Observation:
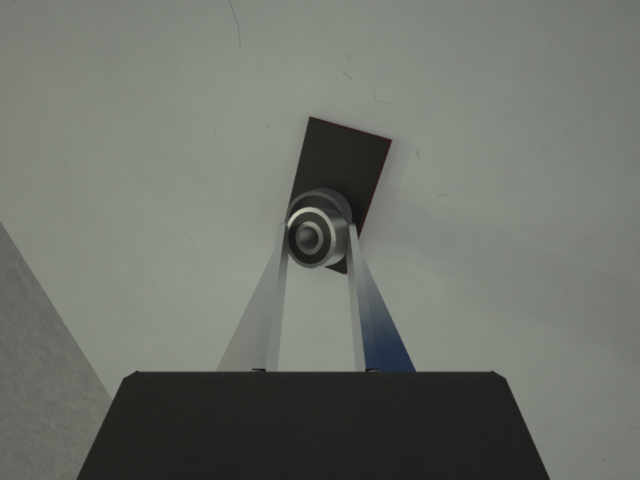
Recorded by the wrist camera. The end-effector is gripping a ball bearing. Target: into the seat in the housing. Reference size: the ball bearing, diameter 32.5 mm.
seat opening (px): (315, 223)
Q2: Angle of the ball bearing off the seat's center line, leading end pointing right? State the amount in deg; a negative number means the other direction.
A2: 17.5
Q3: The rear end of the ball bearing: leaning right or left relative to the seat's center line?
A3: left
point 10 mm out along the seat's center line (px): (309, 227)
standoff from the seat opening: 6.5 mm
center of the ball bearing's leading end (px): (324, 236)
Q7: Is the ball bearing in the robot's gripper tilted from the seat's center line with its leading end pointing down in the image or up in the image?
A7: down
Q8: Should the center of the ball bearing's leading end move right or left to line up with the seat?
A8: left
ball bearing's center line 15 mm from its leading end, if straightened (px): (316, 244)
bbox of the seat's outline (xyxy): [288, 195, 342, 250]
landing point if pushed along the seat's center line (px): (327, 234)
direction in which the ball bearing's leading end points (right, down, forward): [0.54, -0.05, 0.84]
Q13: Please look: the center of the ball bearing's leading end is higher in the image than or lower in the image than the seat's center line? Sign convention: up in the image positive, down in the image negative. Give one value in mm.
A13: -5.9
